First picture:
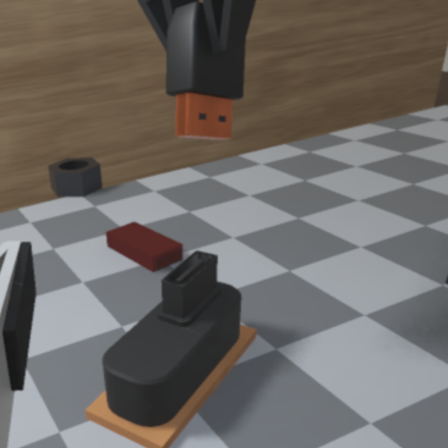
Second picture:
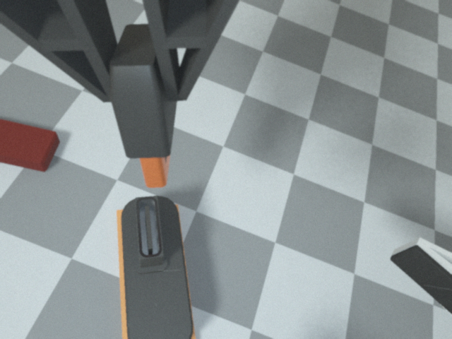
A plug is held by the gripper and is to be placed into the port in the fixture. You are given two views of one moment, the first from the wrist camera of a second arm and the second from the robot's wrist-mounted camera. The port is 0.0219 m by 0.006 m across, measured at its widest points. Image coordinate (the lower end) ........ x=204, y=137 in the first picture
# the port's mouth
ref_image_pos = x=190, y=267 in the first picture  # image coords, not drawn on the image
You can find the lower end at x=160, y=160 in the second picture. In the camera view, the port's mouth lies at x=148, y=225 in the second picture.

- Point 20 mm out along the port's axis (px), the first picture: x=190, y=212
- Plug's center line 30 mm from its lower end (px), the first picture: x=207, y=29
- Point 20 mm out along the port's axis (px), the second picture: x=149, y=204
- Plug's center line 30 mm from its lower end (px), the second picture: x=141, y=61
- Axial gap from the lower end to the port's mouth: 43 mm
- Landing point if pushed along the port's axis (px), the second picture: x=156, y=216
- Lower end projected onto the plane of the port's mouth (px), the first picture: x=203, y=265

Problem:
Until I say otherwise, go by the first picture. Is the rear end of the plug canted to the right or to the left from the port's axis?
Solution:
Right

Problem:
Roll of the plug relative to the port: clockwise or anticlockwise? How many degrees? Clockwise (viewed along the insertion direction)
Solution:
Clockwise, 11°

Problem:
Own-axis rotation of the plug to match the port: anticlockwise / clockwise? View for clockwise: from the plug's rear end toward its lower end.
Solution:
Anticlockwise

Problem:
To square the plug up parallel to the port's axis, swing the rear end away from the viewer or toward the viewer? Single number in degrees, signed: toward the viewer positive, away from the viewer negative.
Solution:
20

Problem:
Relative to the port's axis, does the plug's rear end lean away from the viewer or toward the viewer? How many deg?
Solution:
Away, 20°

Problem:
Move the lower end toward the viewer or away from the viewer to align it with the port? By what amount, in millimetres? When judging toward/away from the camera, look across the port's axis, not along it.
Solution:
Toward, 1 mm

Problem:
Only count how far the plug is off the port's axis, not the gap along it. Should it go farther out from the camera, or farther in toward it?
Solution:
Farther in toward the camera, 1 mm.

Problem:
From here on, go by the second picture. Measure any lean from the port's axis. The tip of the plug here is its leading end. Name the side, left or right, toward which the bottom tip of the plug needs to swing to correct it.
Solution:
left

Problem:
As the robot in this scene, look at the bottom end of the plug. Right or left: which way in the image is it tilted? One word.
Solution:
right
